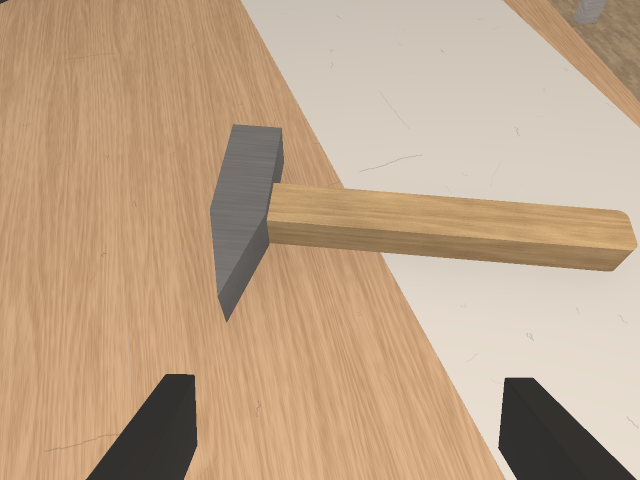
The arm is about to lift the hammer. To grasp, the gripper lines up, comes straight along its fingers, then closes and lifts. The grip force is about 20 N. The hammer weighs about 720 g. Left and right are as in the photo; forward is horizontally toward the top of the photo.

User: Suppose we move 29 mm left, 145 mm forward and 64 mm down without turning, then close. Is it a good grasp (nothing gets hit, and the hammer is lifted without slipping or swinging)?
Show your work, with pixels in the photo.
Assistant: Open fingertips: (202, 174) and (358, 176)
Their height above the table: 35 mm
Way in: clear.
The fingers overlap it by 4 mm from their tips.
Width at the pads: 29 mm
Once gripped, the pads press on it head-on.
Weight: about 720 g
Center of mass: (266, 204)
The pads can hold that.
Answer: Yes.

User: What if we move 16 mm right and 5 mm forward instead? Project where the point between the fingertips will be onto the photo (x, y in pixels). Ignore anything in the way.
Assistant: (402, 394)

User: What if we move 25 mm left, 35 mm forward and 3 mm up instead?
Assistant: (266, 294)

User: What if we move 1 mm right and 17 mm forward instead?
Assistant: (349, 354)
